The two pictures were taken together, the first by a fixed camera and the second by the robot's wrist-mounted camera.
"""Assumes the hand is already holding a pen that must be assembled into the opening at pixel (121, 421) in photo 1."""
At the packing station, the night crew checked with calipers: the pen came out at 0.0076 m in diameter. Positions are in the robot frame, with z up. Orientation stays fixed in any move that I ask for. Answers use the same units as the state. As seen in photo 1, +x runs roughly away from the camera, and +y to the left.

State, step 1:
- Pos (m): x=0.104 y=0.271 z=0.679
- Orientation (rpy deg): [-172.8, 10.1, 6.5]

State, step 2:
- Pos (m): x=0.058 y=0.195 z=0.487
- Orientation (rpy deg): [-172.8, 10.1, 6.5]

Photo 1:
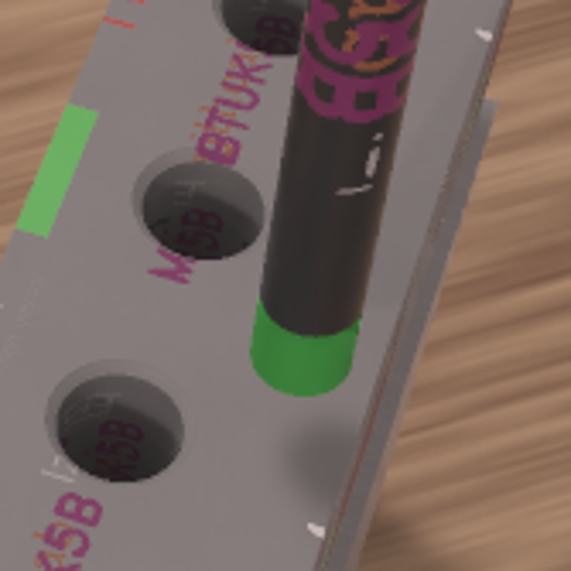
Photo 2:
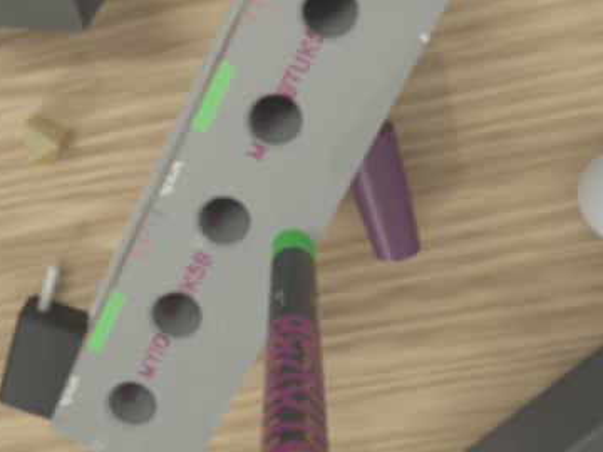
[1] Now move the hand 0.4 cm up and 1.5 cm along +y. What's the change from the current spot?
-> x=0.000 y=0.015 z=0.004
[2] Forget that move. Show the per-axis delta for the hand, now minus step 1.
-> x=-0.046 y=-0.076 z=-0.192
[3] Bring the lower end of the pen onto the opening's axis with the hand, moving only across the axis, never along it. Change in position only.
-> x=-0.001 y=0.013 z=0.000
